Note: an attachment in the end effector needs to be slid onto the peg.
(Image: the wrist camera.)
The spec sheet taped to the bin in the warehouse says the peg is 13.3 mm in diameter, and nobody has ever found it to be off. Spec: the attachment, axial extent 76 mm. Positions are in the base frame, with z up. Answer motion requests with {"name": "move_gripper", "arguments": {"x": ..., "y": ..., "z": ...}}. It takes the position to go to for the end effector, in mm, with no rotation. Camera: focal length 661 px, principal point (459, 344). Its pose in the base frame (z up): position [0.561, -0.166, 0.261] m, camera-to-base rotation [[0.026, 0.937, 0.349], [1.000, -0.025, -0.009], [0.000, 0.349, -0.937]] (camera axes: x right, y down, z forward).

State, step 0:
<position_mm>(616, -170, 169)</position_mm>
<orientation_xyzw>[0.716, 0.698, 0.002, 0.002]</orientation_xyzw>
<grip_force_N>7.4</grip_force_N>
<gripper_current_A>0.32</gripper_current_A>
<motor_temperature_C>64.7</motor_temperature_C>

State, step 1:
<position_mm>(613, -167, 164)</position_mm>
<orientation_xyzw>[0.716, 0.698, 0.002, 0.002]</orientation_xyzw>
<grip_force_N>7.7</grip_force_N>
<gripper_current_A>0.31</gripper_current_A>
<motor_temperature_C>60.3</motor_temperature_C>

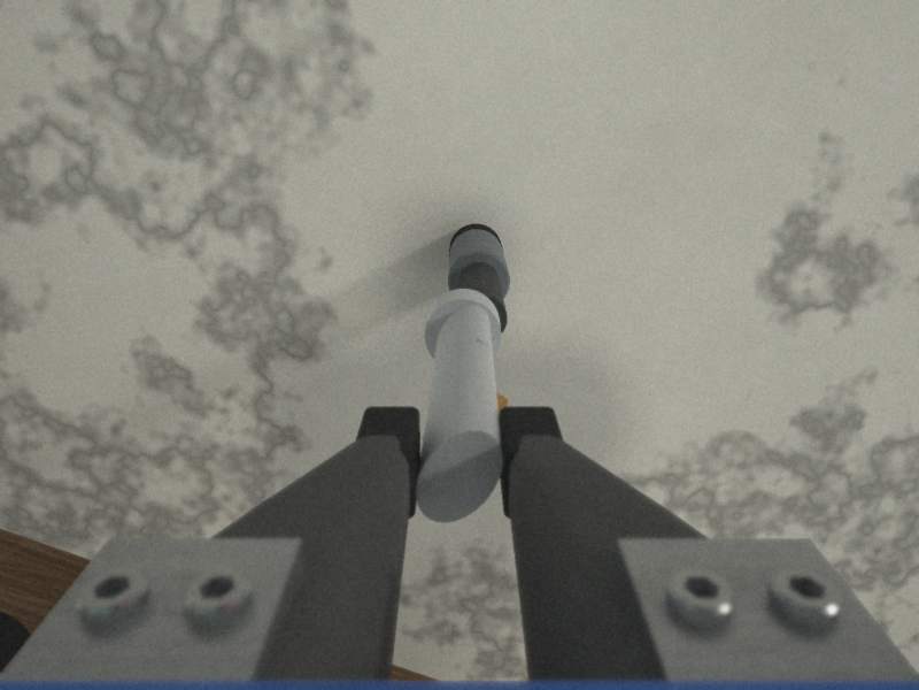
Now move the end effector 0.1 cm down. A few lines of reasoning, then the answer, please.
Now at (613, -167, 164)
Move by (0, 0, -1)
x: 613 + 0 = 613
y: -167 + 0 = -167
z: 164 - 1 = 163
Answer: {"name": "move_gripper", "arguments": {"x": 613, "y": -167, "z": 163}}
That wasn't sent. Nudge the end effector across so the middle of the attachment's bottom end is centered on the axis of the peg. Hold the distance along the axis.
{"name": "move_gripper", "arguments": {"x": 616, "y": -162, "z": 164}}
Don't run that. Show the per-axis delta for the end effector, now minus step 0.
(-3, 3, -5)
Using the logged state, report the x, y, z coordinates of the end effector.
(613, -167, 164)
